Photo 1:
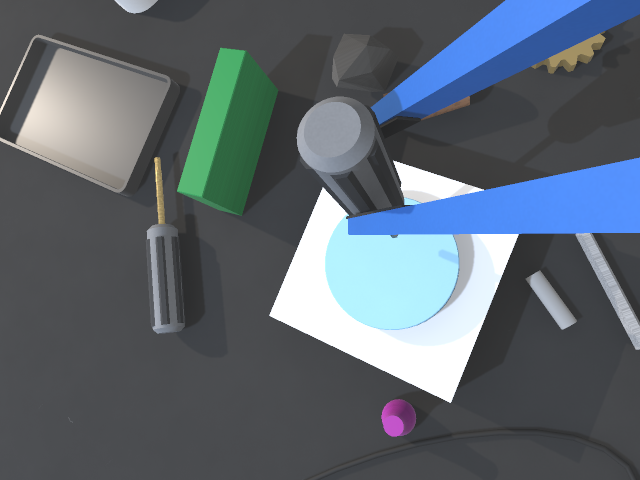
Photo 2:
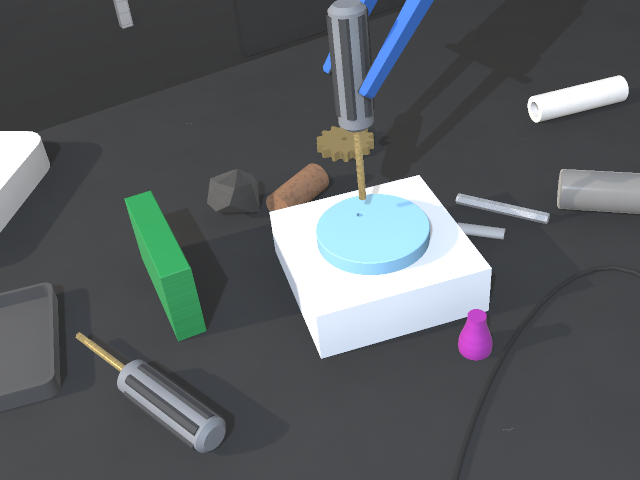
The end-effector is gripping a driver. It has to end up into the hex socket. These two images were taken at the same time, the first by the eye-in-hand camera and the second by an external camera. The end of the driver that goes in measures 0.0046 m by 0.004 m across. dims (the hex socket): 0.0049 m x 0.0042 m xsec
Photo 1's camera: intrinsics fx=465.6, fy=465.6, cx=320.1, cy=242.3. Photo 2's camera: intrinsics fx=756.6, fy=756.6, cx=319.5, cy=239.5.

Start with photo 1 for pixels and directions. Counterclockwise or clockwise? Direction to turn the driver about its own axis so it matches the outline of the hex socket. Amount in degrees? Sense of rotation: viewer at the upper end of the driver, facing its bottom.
Unclear from this view: somewhere between 29° clockwise and 0°. A closer look or another angle would help.

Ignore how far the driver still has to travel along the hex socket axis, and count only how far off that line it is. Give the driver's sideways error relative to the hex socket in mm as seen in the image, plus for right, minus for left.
+2 mm

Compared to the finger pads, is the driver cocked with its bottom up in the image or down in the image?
down

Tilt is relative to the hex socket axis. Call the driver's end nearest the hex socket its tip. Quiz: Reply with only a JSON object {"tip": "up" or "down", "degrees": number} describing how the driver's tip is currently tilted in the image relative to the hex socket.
{"tip": "down", "degrees": 2}

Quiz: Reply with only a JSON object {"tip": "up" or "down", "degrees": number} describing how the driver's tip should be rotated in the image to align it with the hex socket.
{"tip": "up", "degrees": 2}

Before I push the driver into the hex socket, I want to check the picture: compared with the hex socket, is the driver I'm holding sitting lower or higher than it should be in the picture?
lower

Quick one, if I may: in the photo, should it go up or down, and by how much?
Up, 1 mm
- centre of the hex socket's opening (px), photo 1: (394, 234)
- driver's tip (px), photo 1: (395, 231)
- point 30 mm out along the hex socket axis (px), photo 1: (386, 223)
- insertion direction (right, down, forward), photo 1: [0.28, 0.15, 0.95]
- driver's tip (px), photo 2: (362, 198)
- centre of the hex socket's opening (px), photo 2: (360, 214)
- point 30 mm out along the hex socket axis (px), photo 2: (357, 176)
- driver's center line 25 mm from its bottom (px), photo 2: (359, 165)
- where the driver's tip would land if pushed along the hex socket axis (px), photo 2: (363, 213)
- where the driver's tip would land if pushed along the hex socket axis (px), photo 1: (398, 235)

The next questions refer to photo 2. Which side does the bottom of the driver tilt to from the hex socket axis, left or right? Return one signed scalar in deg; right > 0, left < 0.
1

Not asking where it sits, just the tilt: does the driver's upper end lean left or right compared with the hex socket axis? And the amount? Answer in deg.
1° left
